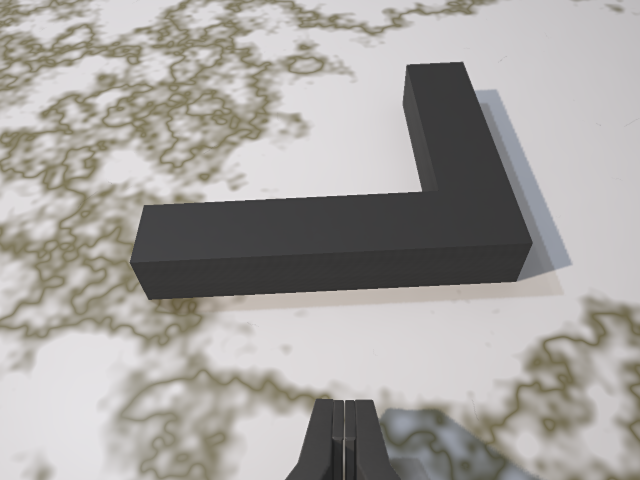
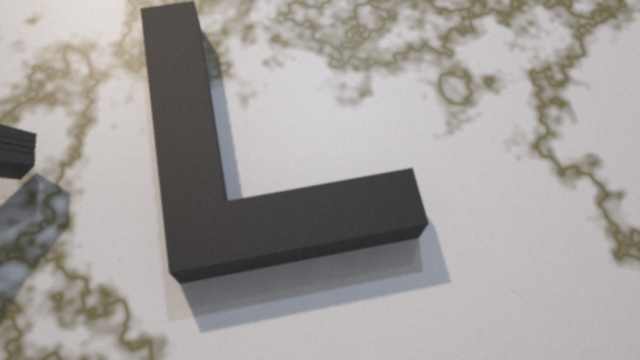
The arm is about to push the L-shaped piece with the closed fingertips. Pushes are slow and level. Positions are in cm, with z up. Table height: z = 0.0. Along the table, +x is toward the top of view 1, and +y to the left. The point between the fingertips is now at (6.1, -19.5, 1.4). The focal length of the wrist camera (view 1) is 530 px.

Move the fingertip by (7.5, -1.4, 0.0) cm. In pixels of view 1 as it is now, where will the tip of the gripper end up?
(379, 210)

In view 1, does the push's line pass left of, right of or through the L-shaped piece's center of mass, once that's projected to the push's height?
Through it

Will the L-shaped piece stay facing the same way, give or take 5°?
Yes

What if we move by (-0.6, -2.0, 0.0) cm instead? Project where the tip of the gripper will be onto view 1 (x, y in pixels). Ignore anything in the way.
(427, 455)
